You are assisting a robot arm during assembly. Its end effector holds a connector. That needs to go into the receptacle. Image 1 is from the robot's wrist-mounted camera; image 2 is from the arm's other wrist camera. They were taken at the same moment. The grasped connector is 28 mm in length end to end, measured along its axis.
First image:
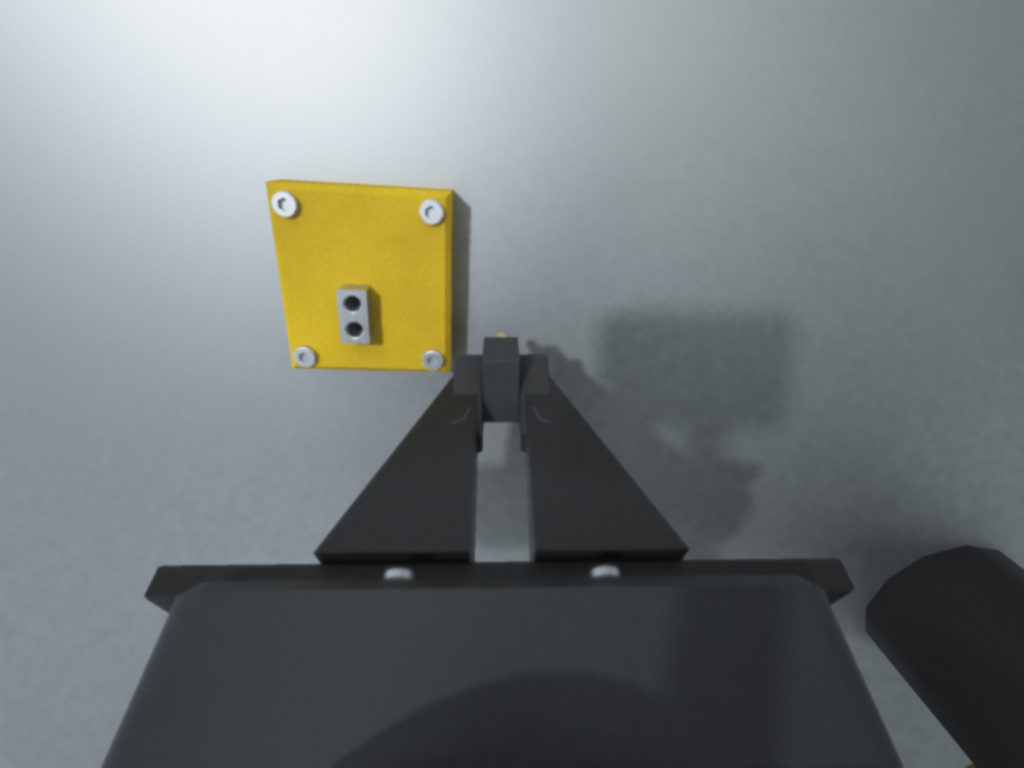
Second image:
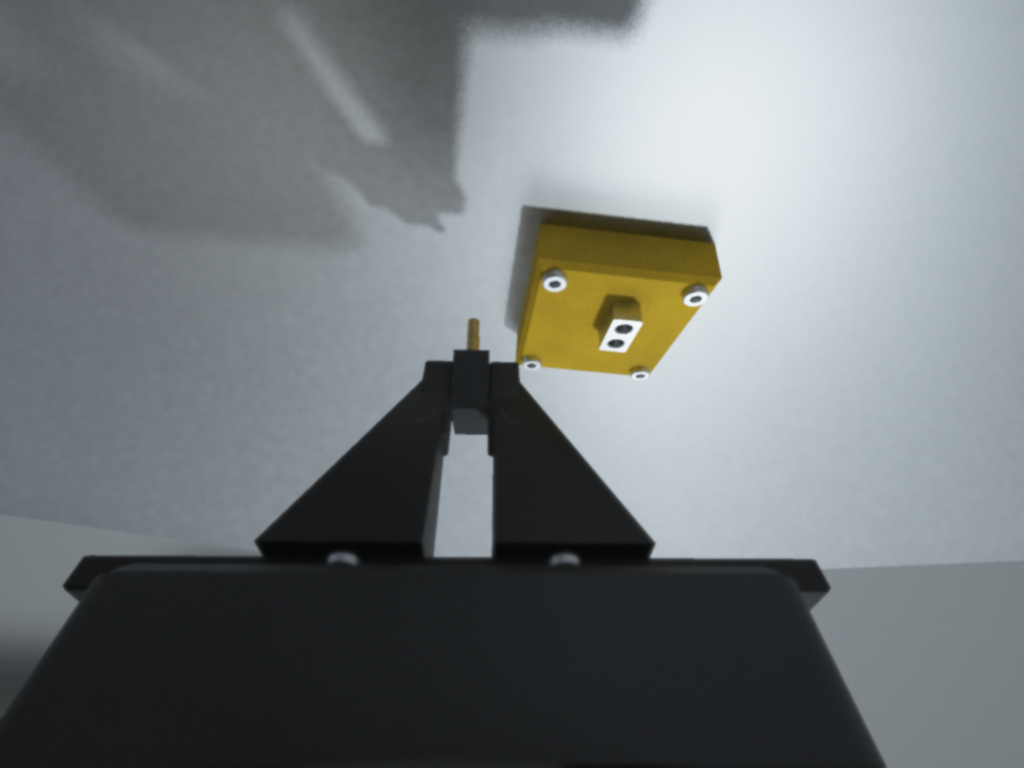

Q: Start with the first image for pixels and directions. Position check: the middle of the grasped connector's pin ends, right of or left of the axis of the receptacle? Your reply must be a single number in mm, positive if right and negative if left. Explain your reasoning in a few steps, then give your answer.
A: Tip at x=501, y=350, receptacle at x=353, y=317
Gap along the axis ≈ 7.0 mm
Pushed straight in, it lands at x=499, y=342
Its miss has a component of 147.9 px right
Scale that way ≈ 3.36 px/mm
Offset = 147.9 / 3.36 = 44.0 mm
So: +44.0
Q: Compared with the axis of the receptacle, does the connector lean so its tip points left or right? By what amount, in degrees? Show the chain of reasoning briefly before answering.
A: Tip at x=501, y=350
20 mm back along its center line: x=501, y=378
If it were straight, that would be at x=505, y=378
The difference has a component of 4.1 px left
At about 3.81 px/mm, that's 4.1 / 3.81 = 1.1 mm
Its back end leans asin(1.1 / 20) = 3° that way, so its tip points right
So: Right, 3°
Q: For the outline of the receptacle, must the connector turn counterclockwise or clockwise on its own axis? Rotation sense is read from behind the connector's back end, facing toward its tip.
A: Clockwise
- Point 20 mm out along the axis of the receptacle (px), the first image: x=336, y=341
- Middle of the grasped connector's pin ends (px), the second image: x=474, y=329
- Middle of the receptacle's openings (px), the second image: x=619, y=336
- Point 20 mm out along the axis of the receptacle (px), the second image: x=623, y=395
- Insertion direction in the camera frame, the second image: [0.06, -0.88, 0.47]
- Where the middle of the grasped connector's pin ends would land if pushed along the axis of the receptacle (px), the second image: x=476, y=309
